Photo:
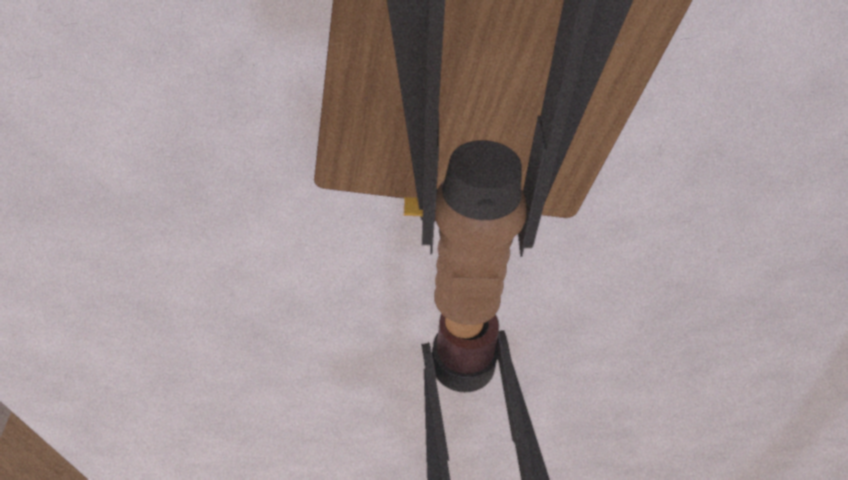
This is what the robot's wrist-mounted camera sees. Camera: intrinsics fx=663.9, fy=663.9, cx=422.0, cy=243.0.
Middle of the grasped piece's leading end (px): [463, 322]
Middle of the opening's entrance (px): [469, 323]
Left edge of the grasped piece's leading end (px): [446, 320]
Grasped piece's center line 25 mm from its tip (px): [470, 272]
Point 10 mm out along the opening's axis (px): [471, 304]

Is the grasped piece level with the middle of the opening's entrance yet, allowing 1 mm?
Yes
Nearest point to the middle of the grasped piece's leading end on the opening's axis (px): [469, 322]
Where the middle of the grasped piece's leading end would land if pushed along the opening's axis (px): [463, 323]
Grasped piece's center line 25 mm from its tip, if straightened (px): [470, 272]

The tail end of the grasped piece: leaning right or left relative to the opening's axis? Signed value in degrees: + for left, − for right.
0
